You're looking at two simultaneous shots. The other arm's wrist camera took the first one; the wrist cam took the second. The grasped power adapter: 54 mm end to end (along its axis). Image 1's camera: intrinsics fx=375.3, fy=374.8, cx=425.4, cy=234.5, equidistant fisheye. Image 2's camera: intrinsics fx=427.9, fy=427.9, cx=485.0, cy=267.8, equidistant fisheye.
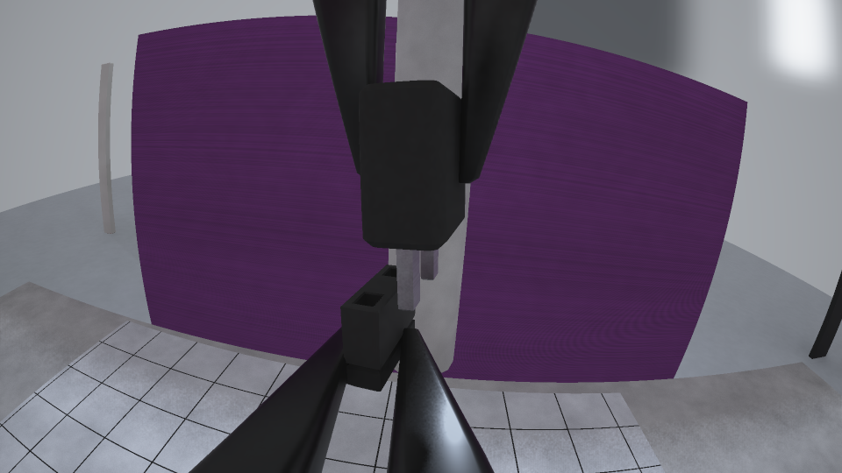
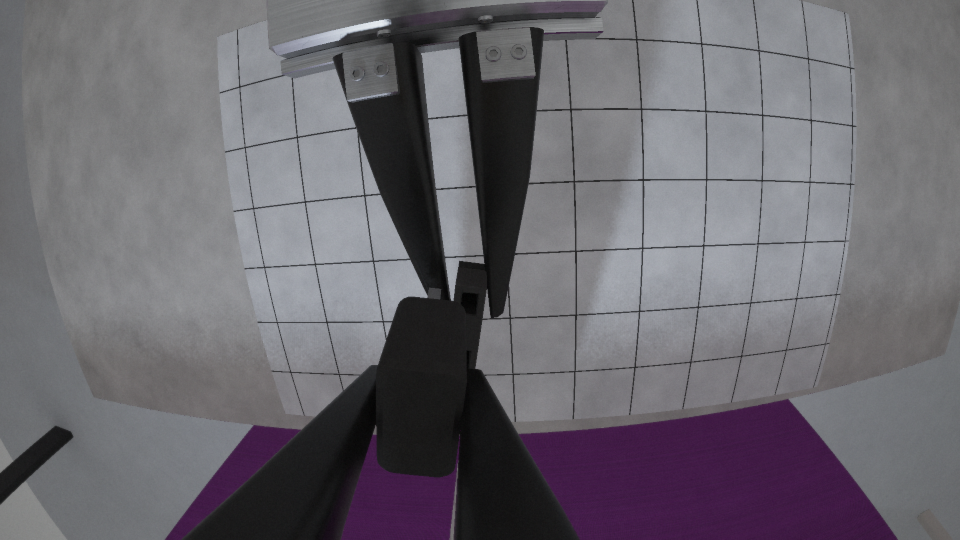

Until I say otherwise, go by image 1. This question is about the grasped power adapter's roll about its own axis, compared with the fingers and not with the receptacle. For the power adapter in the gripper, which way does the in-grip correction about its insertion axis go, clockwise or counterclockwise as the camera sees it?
counterclockwise

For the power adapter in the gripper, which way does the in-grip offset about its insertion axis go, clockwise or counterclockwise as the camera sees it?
clockwise

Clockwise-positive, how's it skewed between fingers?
+6°

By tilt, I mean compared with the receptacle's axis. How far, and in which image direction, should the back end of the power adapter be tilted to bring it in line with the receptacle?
2° to the right

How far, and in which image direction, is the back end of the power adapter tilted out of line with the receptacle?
2° to the left

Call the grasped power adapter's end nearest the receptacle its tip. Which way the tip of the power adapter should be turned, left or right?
It should be turned to the left.

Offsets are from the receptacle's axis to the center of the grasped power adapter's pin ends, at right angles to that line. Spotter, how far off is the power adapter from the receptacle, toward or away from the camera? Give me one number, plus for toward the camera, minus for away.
+4.8 mm

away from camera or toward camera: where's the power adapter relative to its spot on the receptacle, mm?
toward camera, 4.8 mm

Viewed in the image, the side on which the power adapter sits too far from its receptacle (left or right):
Right

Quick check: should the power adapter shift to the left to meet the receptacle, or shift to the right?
It should shift to the left.

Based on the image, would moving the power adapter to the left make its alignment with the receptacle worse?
No
